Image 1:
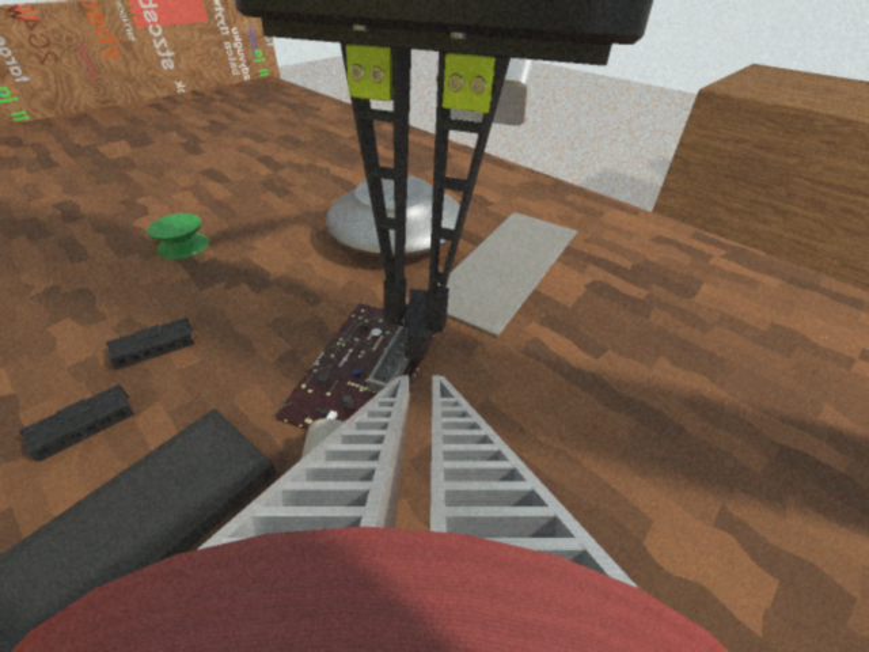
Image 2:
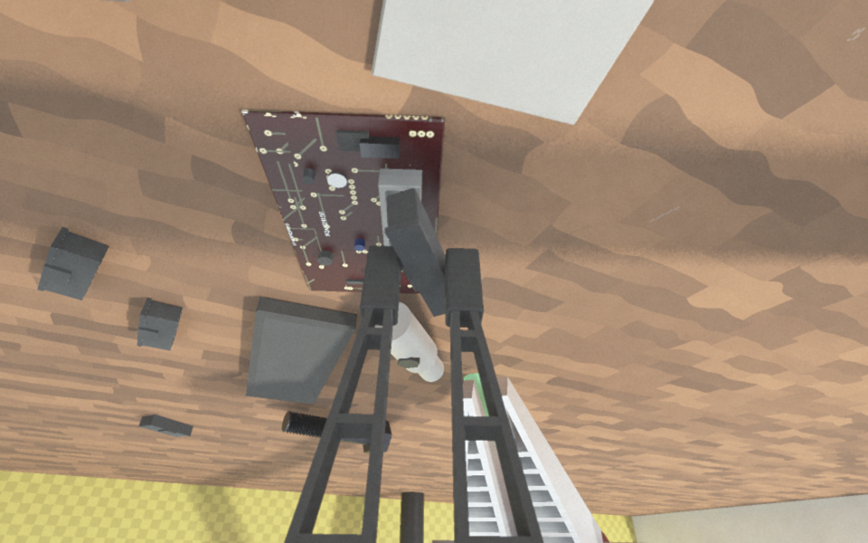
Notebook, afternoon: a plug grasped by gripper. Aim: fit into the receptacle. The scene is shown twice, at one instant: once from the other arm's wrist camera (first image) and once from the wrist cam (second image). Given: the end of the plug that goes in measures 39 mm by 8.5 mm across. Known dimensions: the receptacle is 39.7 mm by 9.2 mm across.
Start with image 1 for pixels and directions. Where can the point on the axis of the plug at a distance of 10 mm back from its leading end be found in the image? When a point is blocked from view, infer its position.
(415, 319)

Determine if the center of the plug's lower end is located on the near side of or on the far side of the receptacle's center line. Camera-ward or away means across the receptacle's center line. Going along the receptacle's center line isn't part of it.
far side

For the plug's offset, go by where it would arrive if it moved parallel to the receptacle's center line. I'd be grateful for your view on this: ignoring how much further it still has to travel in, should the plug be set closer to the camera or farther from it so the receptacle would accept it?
closer

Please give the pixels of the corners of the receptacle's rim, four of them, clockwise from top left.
(401, 328), (416, 332), (388, 383), (371, 378)

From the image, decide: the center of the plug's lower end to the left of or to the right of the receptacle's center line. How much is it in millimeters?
10 mm right

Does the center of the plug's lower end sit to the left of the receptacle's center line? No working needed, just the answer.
no

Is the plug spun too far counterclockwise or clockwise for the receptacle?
Counterclockwise

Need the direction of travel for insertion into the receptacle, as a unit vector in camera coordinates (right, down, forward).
[-0.01, 0.74, 0.68]

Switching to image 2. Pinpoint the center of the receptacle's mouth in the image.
(401, 232)

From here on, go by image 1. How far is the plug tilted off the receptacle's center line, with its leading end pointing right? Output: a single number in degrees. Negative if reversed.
-8

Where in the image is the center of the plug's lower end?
(413, 334)

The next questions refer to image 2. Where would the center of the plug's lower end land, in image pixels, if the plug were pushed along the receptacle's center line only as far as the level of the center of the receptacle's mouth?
(423, 216)

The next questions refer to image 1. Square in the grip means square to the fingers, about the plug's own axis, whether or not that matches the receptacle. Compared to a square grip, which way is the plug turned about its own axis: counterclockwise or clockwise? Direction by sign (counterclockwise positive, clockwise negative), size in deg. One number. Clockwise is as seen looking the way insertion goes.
20

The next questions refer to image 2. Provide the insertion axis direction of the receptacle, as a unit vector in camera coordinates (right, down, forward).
[0.01, -0.83, 0.55]

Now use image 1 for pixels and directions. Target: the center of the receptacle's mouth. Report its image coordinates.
(395, 354)

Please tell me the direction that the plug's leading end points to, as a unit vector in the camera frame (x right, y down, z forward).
[-0.15, 0.78, 0.60]

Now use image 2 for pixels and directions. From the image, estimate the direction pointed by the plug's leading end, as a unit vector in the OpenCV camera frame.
[-0.10, -0.76, 0.65]

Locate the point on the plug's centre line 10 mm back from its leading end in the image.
(425, 262)

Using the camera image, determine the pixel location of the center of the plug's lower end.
(422, 237)

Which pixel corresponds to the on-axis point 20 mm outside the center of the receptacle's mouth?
(398, 283)

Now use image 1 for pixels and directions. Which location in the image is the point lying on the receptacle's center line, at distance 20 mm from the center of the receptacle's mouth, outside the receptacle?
(393, 326)

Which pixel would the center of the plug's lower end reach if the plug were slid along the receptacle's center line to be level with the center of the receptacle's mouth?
(413, 346)

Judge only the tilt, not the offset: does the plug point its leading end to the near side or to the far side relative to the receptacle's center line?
near side

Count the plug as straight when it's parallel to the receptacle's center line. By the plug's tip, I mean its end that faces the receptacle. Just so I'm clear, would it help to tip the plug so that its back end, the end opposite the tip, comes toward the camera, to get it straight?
Yes

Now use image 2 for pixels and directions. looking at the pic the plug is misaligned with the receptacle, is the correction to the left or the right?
to the left
